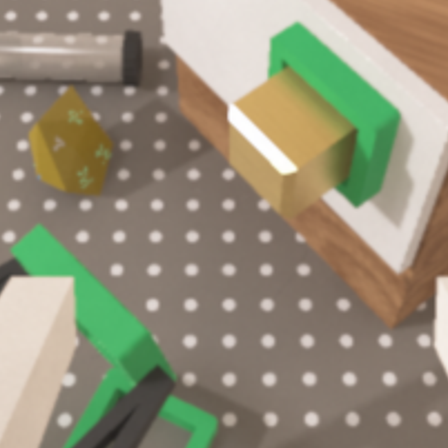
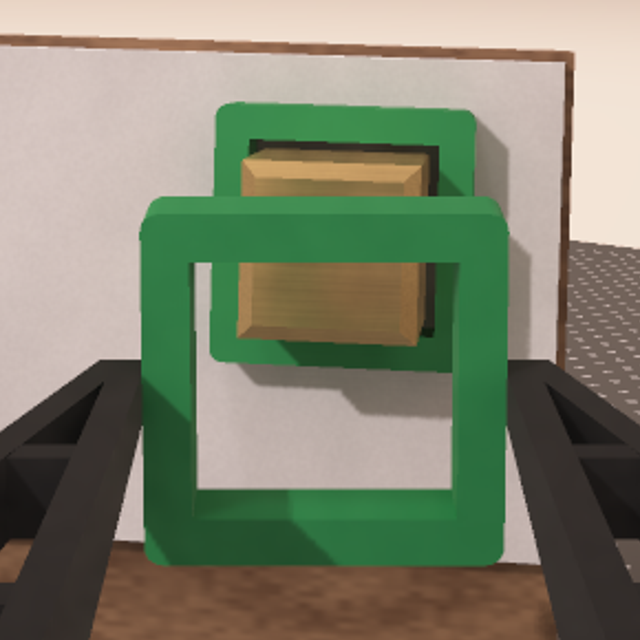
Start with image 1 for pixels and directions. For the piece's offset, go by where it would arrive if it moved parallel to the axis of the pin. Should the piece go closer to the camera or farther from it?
Closer

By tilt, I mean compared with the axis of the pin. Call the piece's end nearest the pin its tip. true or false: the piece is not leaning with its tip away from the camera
true

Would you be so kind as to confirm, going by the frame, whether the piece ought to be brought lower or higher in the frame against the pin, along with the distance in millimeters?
Higher, 6.2 mm

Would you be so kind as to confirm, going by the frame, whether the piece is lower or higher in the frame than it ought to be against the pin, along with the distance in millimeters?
Lower, 6.2 mm

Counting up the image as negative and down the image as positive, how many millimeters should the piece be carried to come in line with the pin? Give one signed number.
-6.2 mm

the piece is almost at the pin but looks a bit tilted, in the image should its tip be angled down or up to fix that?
its tip should be angled down.

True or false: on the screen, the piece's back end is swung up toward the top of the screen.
False
